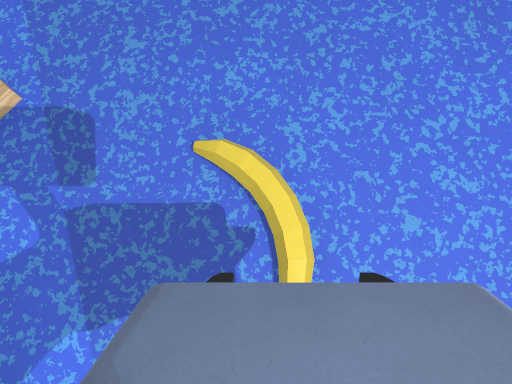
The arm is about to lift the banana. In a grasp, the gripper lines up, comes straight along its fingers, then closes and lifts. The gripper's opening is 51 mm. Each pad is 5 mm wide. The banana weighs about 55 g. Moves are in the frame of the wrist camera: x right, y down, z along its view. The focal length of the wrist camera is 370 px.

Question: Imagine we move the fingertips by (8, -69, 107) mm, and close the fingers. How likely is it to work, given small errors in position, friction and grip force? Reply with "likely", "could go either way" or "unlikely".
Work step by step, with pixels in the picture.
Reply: Open fingertips: (254, 143) and (328, 142)
Their height above the table: 36 mm
Way in: clear.
Between the pads: nothing. They close 29 mm to the side of it.
Answer: unlikely

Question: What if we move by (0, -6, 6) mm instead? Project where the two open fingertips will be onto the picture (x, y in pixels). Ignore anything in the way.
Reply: (234, 261) and (355, 260)

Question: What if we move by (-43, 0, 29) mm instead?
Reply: (148, 264) and (253, 264)
